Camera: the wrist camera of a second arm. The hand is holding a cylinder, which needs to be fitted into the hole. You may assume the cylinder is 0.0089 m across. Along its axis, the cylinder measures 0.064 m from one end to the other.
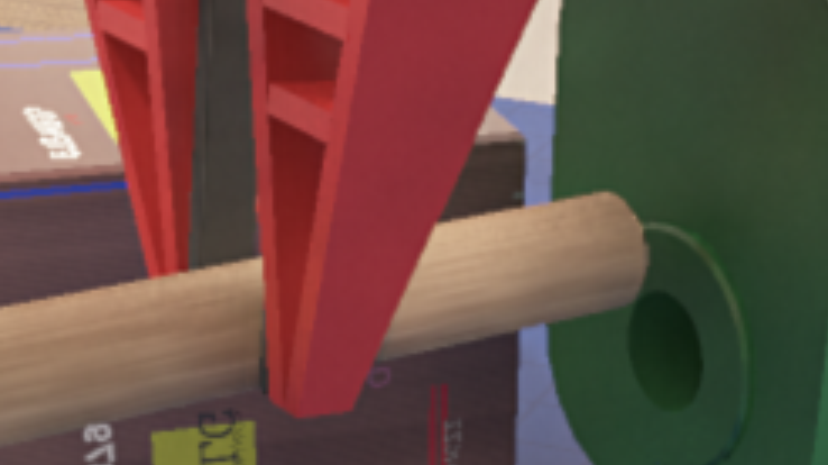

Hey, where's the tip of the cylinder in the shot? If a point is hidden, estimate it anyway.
(623, 247)
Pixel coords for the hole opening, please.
(664, 352)
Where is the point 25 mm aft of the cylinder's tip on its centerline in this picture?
(355, 303)
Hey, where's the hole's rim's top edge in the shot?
(651, 291)
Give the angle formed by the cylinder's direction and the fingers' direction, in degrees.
96
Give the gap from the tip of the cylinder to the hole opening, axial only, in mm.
3.4
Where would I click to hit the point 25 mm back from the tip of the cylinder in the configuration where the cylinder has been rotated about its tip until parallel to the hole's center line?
(356, 306)
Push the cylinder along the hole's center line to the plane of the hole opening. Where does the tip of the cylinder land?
(657, 240)
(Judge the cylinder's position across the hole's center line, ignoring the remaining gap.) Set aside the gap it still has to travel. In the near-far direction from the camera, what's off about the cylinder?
It's too near the camera.
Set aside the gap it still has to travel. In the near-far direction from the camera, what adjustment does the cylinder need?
Move it farther from the camera.
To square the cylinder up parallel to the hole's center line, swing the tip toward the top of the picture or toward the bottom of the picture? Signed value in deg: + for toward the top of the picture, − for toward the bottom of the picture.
+1
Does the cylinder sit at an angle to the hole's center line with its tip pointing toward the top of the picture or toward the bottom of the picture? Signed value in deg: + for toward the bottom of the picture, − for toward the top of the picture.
+1
